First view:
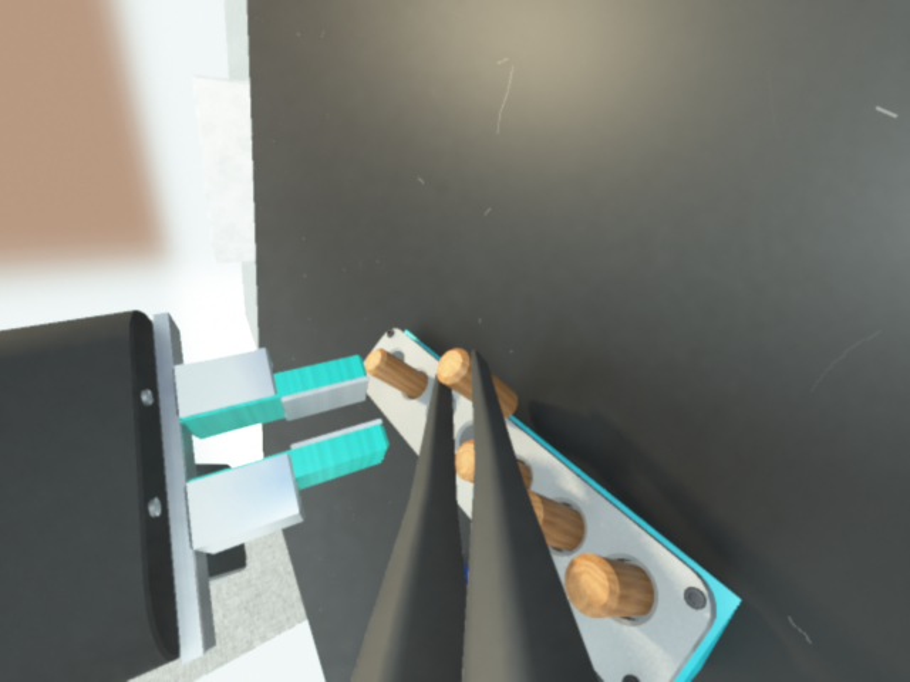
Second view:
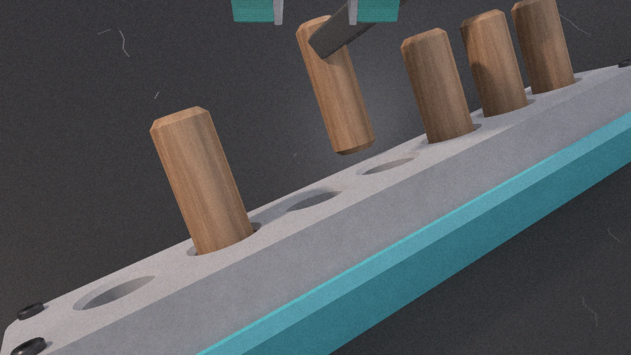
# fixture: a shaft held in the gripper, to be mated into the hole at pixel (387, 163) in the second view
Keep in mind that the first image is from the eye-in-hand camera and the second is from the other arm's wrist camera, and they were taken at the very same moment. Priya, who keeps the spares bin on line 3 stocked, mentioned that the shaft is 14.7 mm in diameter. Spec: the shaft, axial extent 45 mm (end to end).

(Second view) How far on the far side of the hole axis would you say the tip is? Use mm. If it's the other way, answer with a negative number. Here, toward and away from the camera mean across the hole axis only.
21.4

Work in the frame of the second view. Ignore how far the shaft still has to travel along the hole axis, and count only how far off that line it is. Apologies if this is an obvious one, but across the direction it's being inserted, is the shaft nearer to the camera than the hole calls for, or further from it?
further

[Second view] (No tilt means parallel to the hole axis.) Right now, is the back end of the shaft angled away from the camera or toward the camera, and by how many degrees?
Away from the camera, 2 degrees

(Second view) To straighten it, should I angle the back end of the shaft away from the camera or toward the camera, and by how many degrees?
Toward the camera, 2 degrees

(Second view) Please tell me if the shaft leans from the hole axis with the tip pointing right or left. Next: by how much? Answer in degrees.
0°
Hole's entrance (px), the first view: [472, 440]
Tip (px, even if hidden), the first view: [504, 404]
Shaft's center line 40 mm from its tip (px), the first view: [456, 368]
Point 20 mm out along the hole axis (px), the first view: [447, 427]
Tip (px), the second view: [356, 150]
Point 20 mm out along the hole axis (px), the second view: [366, 98]
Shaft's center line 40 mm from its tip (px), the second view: [319, 34]
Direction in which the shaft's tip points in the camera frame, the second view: [0.32, 0.94, 0.14]
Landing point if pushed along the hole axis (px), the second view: [359, 159]
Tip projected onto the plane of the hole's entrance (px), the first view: [508, 407]
